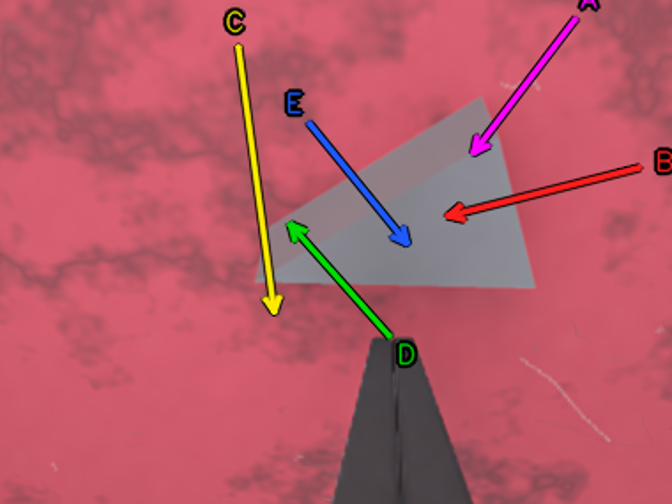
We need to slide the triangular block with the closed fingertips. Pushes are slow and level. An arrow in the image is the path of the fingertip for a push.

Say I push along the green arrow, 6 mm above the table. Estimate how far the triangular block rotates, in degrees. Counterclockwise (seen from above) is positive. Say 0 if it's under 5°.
-27
